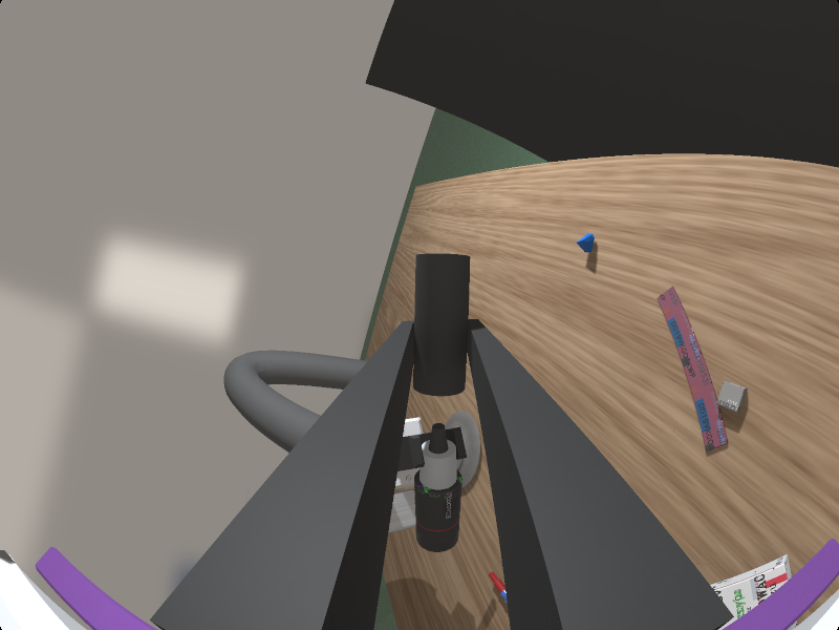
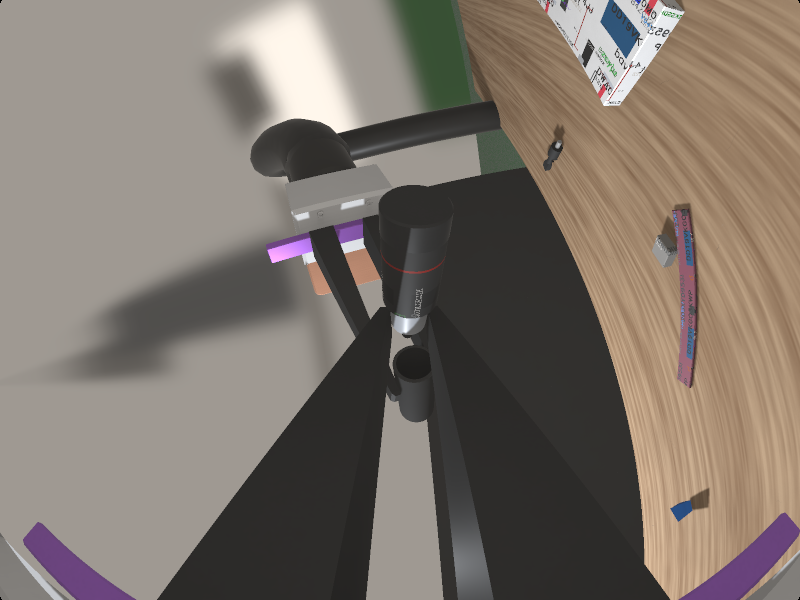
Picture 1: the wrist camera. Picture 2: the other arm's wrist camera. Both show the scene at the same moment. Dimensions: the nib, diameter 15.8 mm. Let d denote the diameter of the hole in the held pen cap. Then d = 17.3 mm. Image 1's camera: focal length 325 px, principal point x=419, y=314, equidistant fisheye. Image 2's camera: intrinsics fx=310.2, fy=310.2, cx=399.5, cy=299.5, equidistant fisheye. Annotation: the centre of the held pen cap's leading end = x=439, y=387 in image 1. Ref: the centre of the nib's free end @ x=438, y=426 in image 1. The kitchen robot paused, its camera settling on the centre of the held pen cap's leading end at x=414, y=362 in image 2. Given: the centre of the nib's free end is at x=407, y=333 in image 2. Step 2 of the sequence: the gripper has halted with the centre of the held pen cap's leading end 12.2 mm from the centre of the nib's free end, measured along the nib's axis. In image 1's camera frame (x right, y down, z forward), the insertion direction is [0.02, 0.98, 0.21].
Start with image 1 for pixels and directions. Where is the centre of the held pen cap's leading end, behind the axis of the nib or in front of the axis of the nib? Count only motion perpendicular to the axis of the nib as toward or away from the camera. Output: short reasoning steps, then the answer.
Image 1: leading end at x=439, y=387, nib at x=438, y=426
Image 2: leading end at x=414, y=362, nib at x=407, y=333
Let g be the gap along the axis, d the offset away from image 1's camera, and s the offset to the right in image 1
s ≈ 0.2 mm
In image 1 it looks 15.3 mm out along the axis: 0.85 g + 0.53 d = 15.3
In image 2 it looks 4.4 mm across the axis (right is positive): 0.45 d + 0.89 s = 4.4
Solving: g = 12.1 mm, d = 9.4 mm
=> behind
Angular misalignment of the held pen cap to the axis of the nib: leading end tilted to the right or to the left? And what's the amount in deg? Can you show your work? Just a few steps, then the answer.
Leading end at x=439, y=387
50 mm back along its center line: x=442, y=259
If it were straight, that would be at x=438, y=259
The difference has a component of 5.1 px to the right
At about 2.7 px/mm, that's 5.1 / 2.7 = 1.9 mm
Its rear end leans asin(1.9 / 50) = 2° that way, so its leading end points to the left
=> 2° left
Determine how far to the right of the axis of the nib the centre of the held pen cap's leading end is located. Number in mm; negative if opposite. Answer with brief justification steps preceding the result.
Leading end at x=439, y=387, nib at x=438, y=426
Gap along the axis ≈ 12.2 mm
Pushed straight on, it lands at x=439, y=414
Its miss has a component of 0.5 px to the right
Scale that way ≈ 2.51 px/mm
Offset = 0.5 / 2.51 = 0.2 mm
=> 0.2
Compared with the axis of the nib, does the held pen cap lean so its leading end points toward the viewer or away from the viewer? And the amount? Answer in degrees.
7° toward
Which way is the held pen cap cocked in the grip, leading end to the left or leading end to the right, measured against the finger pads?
left
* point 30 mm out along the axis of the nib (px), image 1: x=438, y=353
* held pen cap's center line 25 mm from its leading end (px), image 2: x=415, y=387
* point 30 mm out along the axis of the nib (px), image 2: x=405, y=363
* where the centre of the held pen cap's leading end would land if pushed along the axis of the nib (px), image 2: x=416, y=350
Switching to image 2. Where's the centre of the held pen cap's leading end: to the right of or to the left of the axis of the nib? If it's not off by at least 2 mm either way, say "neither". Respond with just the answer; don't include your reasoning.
right
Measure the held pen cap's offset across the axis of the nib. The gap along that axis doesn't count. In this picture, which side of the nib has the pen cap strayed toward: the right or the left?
It has strayed toward the right.
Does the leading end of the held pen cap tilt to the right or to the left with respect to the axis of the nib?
left
